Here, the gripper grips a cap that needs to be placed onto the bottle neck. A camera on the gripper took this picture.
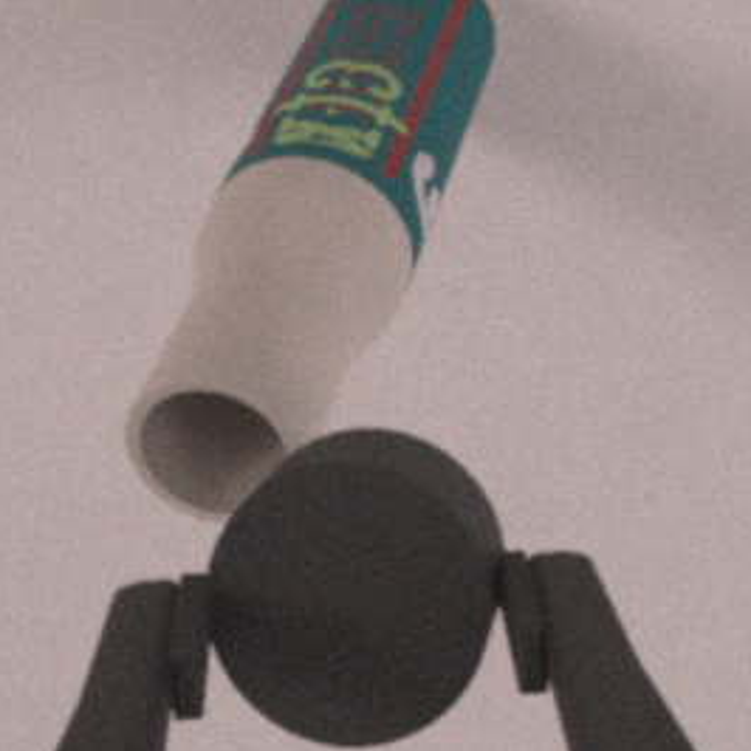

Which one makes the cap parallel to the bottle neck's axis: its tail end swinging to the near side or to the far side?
Far side
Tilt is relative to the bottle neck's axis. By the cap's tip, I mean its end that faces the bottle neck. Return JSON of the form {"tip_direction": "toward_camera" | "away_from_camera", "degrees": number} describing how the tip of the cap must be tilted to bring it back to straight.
{"tip_direction": "toward_camera", "degrees": 25}
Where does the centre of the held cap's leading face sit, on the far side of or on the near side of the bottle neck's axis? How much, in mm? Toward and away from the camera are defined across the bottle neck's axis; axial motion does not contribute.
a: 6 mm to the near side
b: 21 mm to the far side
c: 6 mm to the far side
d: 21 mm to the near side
a
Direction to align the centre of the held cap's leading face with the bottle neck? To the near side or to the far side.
Far side
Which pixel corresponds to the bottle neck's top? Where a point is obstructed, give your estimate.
(213, 453)
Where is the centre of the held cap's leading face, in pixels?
(372, 559)
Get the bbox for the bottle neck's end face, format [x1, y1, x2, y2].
[123, 376, 304, 526]
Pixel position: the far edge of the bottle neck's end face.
(189, 518)
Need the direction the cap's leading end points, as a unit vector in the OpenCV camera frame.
[0.14, -0.05, 0.99]
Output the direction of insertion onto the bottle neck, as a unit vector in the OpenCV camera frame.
[0.20, -0.48, 0.86]
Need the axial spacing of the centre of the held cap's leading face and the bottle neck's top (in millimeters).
12
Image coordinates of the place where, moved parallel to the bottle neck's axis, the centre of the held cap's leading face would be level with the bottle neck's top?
(402, 470)
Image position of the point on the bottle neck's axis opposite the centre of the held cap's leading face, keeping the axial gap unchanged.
(173, 539)
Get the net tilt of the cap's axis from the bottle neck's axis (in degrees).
26
